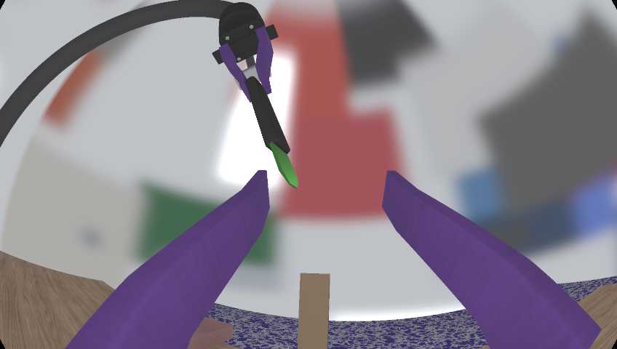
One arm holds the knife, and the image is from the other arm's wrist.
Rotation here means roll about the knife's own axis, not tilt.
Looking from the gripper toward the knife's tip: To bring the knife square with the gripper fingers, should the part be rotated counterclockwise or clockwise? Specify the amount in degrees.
12° counterclockwise
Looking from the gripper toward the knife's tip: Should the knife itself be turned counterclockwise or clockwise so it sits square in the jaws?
Counterclockwise
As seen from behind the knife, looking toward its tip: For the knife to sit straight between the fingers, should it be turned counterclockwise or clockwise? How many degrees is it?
12° counterclockwise
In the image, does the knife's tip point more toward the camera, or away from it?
Toward
